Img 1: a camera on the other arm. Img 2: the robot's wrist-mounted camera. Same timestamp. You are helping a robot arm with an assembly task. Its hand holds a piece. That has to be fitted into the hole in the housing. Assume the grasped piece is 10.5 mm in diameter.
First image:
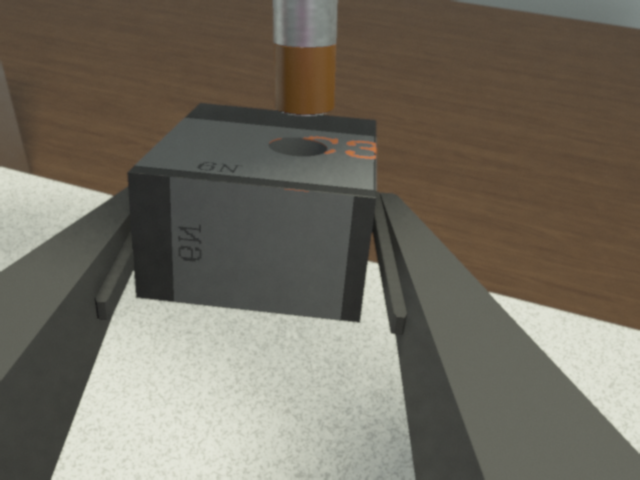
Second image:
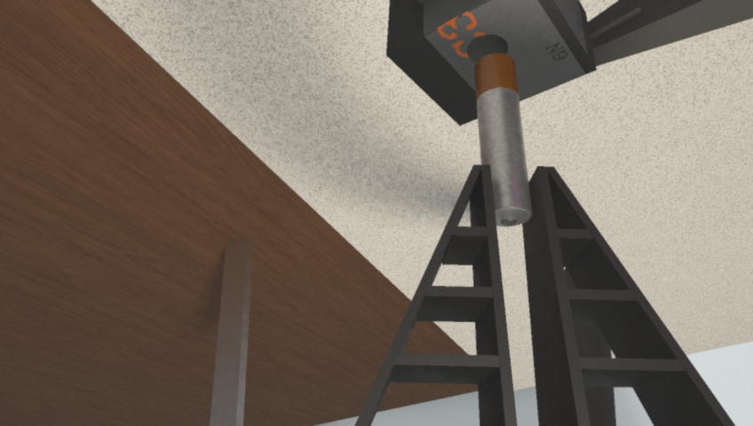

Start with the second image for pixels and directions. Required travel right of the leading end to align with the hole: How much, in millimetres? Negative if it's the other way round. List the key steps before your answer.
Leading end at [494, 65], hole at [487, 49]
Gap along the axis ≈ 7.7 mm
Pushed straight in, it lands at [492, 44]
Its miss has a component of 5.7 px right
Scale that way ≈ 3.79 px/mm
Offset = 5.7 / 3.79 = 1.5 mm
Answer: -1.5
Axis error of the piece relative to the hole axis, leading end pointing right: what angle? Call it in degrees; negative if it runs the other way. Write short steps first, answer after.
Leading end at [494, 65]
30 mm back along its center line: [503, 164]
If it were straight, that would be at [500, 161]
The difference has a component of 2.9 px right
At about 4.34 px/mm, that's 2.9 / 4.34 = 0.7 mm
Its tail end leans asin(0.7 / 30) = 1° that way, so its leading end points left
Answer: -1
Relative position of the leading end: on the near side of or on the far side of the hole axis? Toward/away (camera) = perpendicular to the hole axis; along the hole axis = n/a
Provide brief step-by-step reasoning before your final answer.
The second image: leading end at [494, 65], hole at [487, 49]
The first image: leading end at [304, 108], hole at [298, 146]
Let g be the gap along the axis, d the offset away from the second image's camera, and s the offset to the right in the second image
s ≈ 1.5 mm
In the second image it looks 4.2 mm out along the axis: 0.71 g + 0.71 d = 4.2
In the first image it looks 0.7 mm across the axis (right is positive): -0.85 d - 0.52 s = 0.7
Solving: g = 7.7 mm, d = -1.7 mm
Answer: near side
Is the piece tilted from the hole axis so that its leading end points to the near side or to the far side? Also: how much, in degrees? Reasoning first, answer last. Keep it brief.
If it were straight, the piece would be seen about 47° from end-on
It's seen about 50° from end-on
Its tail end leans 50 - 47 = 3° to the far side, so its leading end points to the near side
Answer: 3 degrees to the near side
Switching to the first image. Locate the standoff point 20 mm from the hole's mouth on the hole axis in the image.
[305, 34]
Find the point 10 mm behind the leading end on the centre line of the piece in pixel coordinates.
[304, 50]
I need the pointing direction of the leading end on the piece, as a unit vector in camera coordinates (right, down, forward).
[-0.02, 0.90, 0.44]
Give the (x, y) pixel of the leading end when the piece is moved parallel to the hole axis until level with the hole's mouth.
[301, 150]
